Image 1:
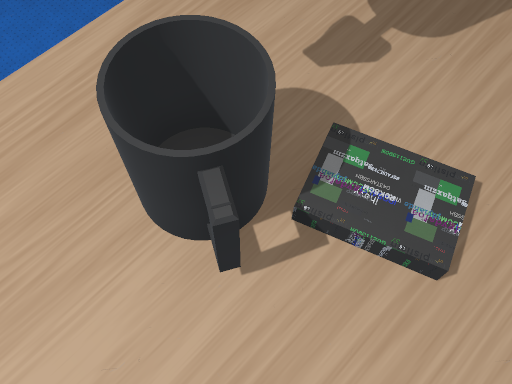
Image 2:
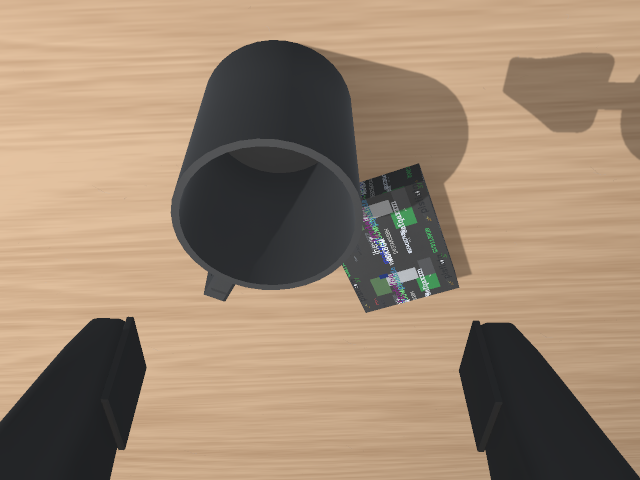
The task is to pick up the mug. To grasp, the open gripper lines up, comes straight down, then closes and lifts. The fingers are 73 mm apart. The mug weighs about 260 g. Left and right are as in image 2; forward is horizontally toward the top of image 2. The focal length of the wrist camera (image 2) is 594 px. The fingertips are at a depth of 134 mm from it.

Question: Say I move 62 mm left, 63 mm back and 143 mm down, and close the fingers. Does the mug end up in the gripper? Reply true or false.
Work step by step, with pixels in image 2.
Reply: Open fingertips: (101, 196) and (255, 198)
Their height above the table: 74 mm
Way in: clear.
The fingers overlap it by 26 mm from their tips.
Width at the pads: 5 mm
Once gripped, the pads press on it head-on.
Weight: about 260 g
Center of mass: (269, 161), 37 mm horizontally from the middle of where it's gripped
The pads can hold that.
Answer: true

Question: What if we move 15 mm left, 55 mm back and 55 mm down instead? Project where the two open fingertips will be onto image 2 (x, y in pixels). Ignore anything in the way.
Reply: (162, 323) and (367, 326)

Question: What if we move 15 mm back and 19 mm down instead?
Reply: (167, 322) and (442, 325)

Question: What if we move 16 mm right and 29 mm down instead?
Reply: (225, 256) and (503, 260)

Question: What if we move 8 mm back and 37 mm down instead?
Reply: (175, 258) and (435, 261)

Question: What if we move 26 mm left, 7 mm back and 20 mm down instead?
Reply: (61, 300) and (345, 304)

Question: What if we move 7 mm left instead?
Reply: (110, 342) and (435, 345)
